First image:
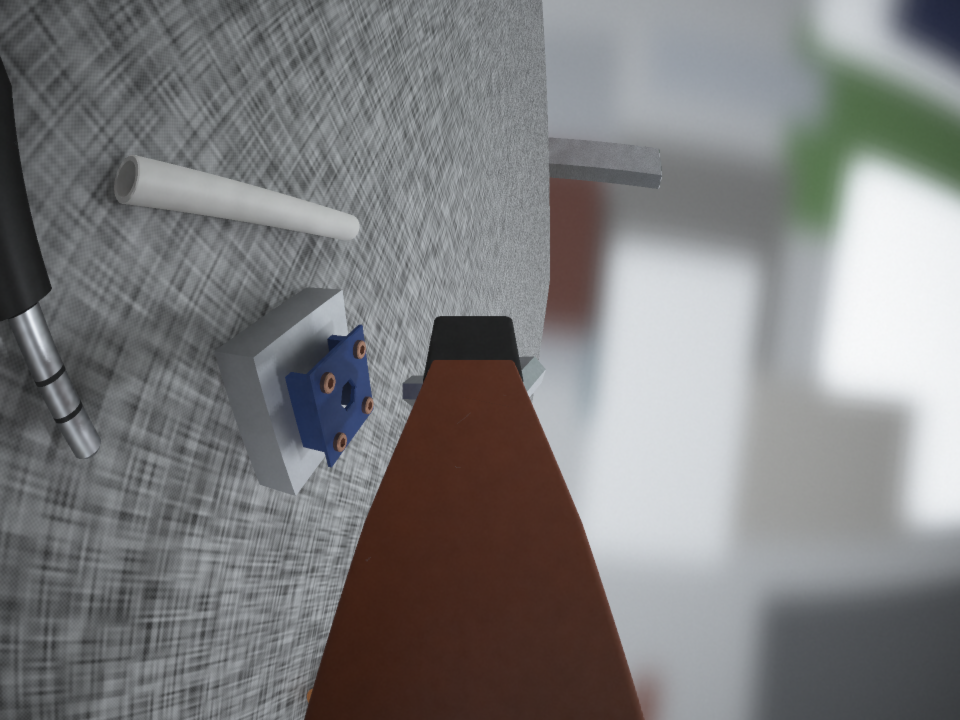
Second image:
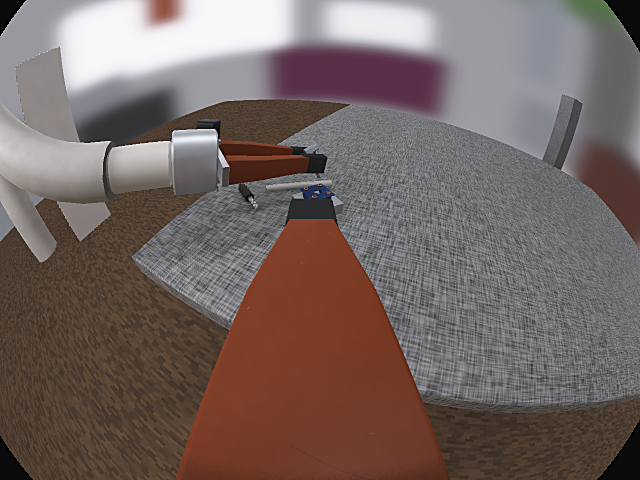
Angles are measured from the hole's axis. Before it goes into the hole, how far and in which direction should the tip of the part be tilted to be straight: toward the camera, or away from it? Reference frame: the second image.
8° away from the camera
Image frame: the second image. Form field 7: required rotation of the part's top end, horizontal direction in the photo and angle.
Right, 25°
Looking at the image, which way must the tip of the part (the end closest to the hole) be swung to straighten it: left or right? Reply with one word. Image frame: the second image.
left
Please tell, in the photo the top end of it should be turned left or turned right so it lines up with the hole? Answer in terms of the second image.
right
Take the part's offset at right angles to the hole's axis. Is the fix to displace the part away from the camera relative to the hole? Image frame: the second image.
No
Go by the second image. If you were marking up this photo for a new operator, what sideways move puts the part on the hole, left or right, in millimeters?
Left, 2.9 mm
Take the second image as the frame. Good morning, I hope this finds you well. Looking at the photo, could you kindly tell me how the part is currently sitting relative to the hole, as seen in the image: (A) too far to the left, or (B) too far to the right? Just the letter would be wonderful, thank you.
B
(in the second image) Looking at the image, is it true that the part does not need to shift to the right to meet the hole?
Yes
